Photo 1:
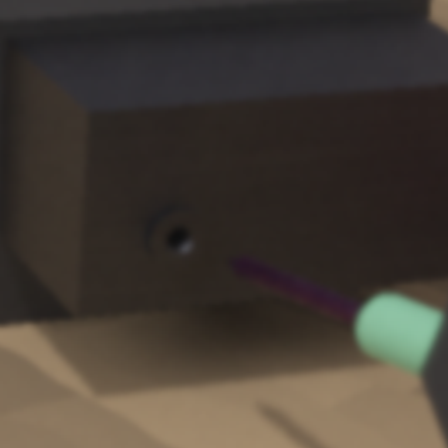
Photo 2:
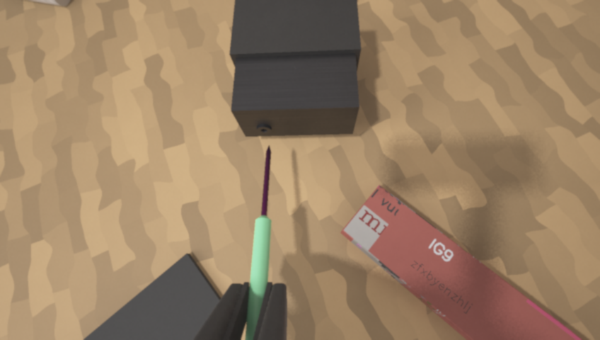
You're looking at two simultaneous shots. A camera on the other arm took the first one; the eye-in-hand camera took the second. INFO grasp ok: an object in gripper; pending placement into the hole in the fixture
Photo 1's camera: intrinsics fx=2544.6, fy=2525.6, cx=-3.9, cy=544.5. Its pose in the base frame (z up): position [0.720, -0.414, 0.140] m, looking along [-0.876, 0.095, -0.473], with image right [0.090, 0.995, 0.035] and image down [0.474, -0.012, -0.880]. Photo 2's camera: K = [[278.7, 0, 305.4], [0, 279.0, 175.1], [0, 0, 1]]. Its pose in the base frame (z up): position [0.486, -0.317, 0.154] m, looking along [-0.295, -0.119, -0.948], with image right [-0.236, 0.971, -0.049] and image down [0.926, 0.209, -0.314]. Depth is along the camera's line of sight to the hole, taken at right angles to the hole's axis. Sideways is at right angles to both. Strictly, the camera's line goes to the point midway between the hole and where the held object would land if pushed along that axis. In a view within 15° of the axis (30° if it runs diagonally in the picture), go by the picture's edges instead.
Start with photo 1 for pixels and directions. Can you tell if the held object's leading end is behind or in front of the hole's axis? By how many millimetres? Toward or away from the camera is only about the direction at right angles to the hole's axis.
2 mm behind
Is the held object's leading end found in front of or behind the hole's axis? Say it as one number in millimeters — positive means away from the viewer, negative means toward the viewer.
2
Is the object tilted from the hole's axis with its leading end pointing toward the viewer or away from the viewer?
away
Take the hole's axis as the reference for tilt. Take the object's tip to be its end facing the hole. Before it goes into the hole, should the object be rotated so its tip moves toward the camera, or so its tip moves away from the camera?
It should be rotated so its tip moves toward the camera.
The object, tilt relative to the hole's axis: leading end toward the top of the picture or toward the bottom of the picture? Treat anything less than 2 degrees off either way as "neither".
down
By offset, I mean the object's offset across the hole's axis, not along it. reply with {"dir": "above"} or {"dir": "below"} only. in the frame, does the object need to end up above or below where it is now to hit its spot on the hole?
{"dir": "below"}
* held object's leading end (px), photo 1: (229, 261)
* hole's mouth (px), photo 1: (179, 239)
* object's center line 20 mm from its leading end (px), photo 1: (302, 291)
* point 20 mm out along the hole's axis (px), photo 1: (244, 299)
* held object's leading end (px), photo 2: (269, 145)
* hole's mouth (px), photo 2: (263, 130)
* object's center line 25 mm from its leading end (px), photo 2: (265, 189)
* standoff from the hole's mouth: 9 mm
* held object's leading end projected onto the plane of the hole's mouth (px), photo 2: (269, 130)
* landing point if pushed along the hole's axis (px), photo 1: (201, 236)
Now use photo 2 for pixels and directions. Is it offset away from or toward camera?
Toward
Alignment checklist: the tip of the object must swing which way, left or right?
left
